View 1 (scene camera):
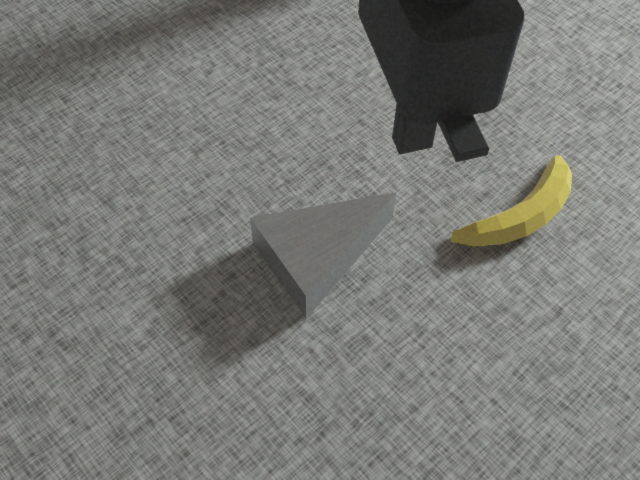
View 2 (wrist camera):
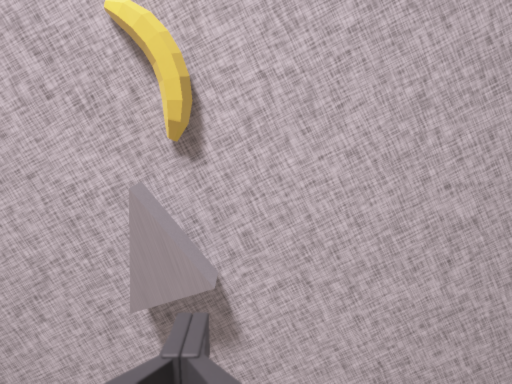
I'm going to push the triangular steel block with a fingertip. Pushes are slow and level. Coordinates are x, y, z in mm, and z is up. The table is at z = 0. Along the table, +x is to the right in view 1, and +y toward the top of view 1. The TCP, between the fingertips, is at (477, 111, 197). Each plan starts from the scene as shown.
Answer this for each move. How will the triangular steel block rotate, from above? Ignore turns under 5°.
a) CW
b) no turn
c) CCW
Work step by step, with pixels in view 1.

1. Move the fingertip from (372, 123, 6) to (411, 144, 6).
Center of mass: (318, 246)
Path: (241, 293) to (294, 268)
Looking along the push, its line passes 2 mm right of the center of mass.
That leaves almost no lever to turn it.
Answer: b

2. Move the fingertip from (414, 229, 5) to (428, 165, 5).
Center of mass: (318, 246)
Path: (300, 178) to (317, 245)
Looking along the push, its line passes 2 mm left of the center of mass.
That leaves almost no lever to turn it.
Answer: b
